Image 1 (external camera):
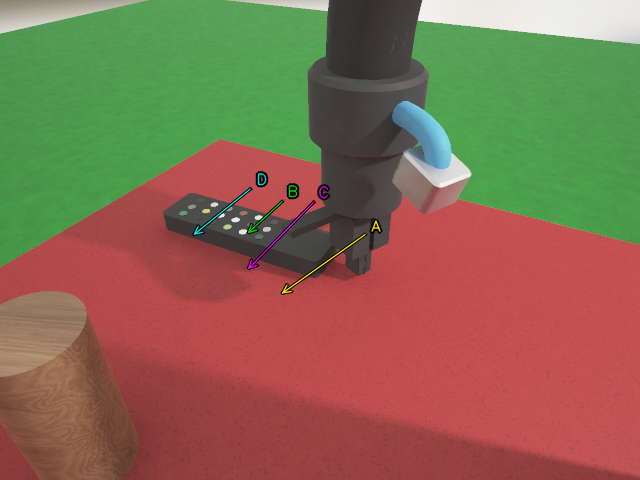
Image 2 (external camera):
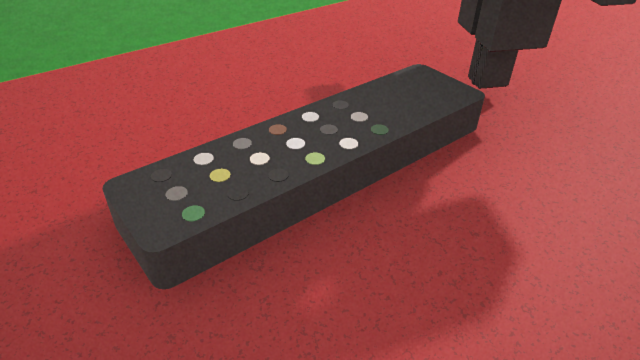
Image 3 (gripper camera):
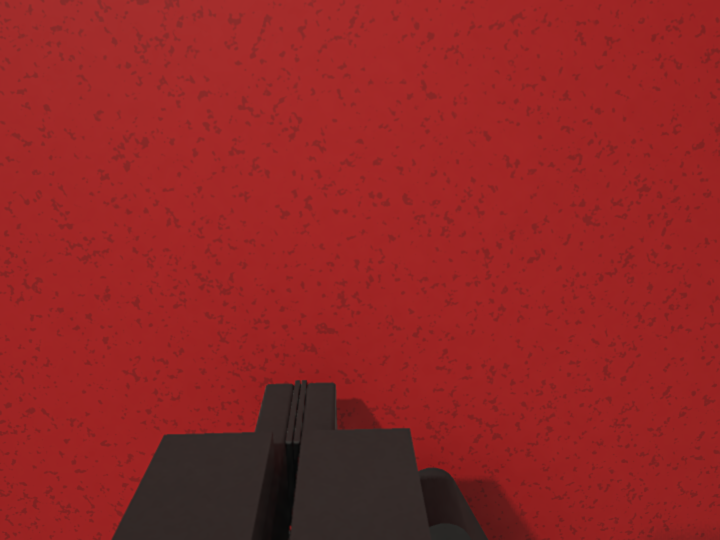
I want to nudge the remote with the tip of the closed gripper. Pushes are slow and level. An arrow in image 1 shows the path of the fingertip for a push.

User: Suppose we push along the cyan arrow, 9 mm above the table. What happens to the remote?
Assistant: It slides, and turns counterclockwise by about 35° (seen from above).
